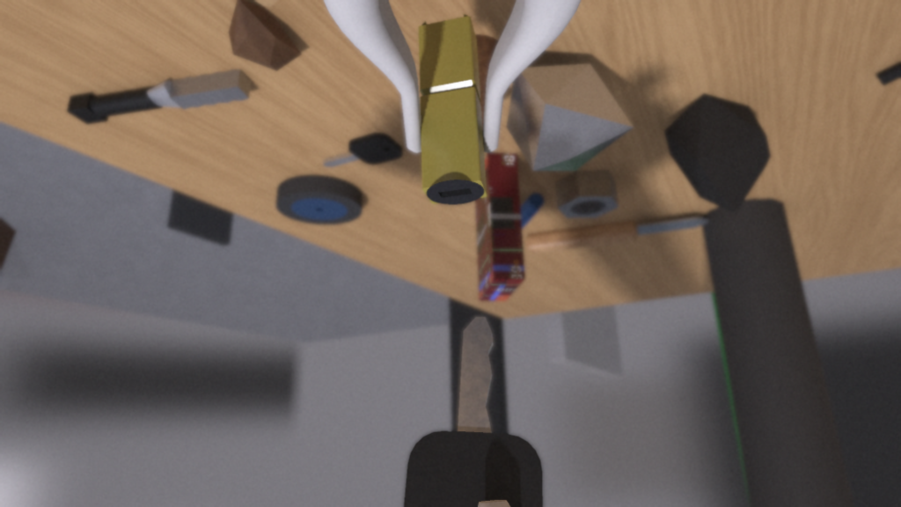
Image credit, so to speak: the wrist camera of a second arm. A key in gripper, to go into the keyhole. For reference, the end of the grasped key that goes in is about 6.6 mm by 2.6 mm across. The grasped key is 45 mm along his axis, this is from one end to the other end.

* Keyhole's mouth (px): [455, 192]
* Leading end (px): [481, 318]
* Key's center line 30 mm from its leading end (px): [474, 482]
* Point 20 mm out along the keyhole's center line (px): [459, 282]
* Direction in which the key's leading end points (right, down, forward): [0.06, -0.90, 0.43]
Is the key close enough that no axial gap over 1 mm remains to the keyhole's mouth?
No
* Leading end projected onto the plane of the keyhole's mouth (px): [473, 190]
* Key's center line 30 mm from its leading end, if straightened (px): [490, 482]
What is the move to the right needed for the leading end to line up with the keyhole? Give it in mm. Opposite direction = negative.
-4
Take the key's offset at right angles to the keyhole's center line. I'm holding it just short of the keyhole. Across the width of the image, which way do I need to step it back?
To the left.
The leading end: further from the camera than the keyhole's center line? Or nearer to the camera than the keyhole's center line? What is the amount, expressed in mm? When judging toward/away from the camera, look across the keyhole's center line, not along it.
Nearer, 1 mm
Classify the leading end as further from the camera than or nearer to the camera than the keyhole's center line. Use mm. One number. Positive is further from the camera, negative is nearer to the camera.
-1
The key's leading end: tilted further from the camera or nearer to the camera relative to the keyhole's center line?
Further
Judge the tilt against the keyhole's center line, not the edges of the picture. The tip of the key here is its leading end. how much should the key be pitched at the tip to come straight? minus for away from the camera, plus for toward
+7.2°
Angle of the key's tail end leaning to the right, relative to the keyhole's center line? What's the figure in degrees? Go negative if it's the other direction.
-5.6
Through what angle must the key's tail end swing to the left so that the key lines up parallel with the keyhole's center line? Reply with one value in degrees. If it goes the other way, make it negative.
-5.6
